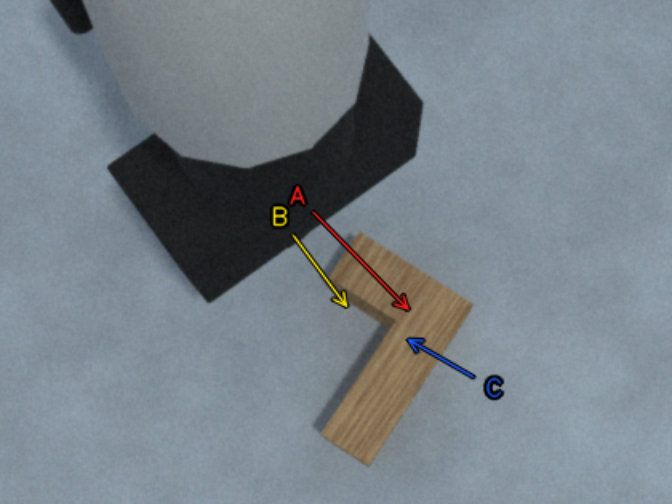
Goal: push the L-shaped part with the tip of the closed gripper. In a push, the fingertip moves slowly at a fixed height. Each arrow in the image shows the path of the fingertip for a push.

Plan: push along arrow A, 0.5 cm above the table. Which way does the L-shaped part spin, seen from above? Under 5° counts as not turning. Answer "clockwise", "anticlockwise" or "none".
clockwise
